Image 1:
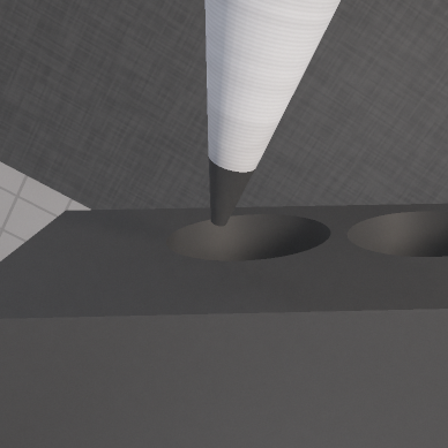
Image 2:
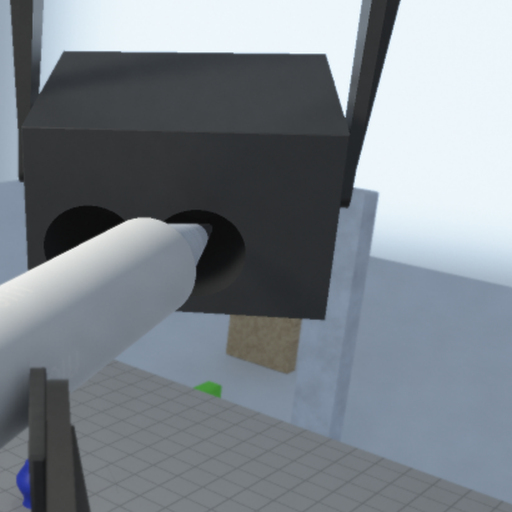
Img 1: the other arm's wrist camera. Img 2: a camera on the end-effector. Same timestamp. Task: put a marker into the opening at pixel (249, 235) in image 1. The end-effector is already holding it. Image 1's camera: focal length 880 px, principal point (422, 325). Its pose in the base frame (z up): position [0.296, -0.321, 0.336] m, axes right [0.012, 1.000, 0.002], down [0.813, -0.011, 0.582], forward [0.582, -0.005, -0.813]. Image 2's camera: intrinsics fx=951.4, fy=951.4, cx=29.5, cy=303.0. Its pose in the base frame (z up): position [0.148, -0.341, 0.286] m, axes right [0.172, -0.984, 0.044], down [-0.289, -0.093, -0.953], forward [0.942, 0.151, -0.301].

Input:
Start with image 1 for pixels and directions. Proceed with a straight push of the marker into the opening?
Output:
No. Swing the marker's rear end 15.9° left and 14.8° away from the camera, pivoting on its leading end. Move the marker 0.37 cm right and 0.78 cm away from the camera. Then guide it straight in.
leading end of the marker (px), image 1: (218, 222)
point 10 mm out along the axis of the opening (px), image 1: (243, 159)
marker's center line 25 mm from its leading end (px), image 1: (264, 20)
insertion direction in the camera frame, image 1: [0.01, 0.92, 0.38]
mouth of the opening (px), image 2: (196, 254)
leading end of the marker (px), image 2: (208, 228)
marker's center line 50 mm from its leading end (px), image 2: (109, 291)
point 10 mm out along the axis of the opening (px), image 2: (194, 275)
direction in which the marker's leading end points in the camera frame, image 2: [0.48, -0.28, 0.83]
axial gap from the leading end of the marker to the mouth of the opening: 0.42 cm
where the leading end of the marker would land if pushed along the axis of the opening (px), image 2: (208, 220)
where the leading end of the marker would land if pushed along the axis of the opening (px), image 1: (221, 255)
